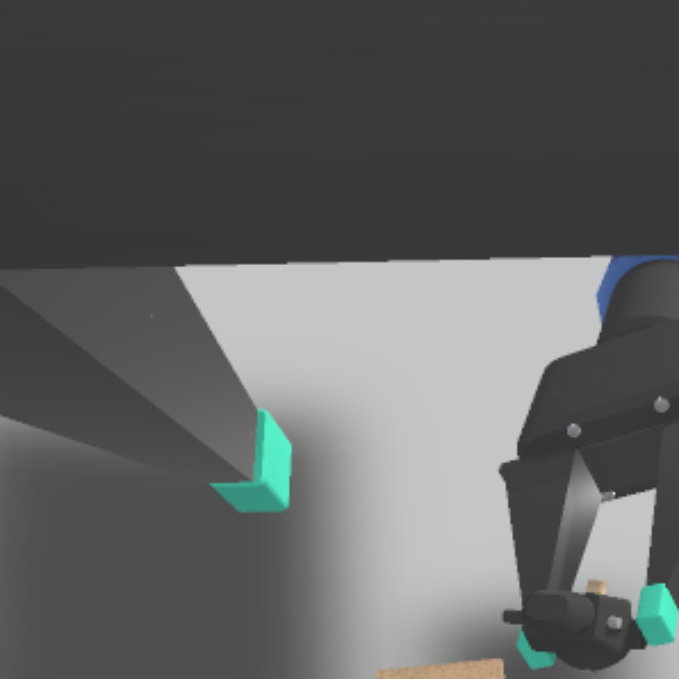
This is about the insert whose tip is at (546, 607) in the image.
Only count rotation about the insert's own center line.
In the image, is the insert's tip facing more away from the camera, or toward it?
toward
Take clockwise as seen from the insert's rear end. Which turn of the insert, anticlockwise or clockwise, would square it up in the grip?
clockwise
